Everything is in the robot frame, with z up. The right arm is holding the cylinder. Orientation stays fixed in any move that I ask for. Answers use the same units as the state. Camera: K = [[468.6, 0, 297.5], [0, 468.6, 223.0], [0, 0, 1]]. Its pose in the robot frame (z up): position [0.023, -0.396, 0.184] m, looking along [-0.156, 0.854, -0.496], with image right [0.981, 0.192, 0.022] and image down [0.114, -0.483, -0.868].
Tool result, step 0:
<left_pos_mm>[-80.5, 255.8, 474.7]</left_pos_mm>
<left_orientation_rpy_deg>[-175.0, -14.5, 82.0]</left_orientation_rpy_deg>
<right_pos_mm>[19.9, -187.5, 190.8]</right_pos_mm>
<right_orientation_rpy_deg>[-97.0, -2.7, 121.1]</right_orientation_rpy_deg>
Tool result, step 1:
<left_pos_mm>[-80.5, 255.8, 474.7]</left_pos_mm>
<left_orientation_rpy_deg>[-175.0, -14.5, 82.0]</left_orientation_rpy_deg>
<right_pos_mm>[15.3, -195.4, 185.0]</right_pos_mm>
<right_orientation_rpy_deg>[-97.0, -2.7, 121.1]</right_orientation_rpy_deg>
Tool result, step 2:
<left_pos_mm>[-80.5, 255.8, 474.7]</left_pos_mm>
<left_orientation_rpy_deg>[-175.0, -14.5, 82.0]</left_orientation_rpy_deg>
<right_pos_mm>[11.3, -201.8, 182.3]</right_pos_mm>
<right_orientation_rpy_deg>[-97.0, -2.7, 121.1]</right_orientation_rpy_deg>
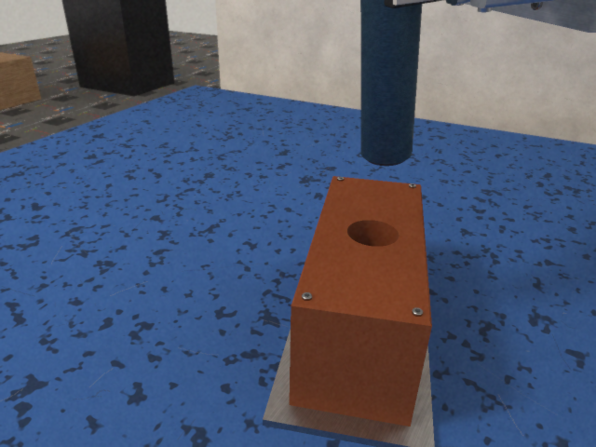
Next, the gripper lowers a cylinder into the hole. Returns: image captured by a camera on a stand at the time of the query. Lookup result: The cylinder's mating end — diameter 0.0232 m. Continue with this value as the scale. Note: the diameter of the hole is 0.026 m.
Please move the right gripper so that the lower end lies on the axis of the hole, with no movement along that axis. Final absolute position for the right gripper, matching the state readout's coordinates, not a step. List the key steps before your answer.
Now at [11.3, -201.8, 182.3]
Move by [-1.9, 0.0, 0.0]
x: 11.3 - 1.9 = 9.4
y: -201.8 + 0.0 = -201.8
z: 182.3 + 0.0 = 182.3
So: [9.4, -201.8, 182.3]

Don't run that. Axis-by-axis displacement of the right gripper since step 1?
[-4.0, -6.4, -2.7]
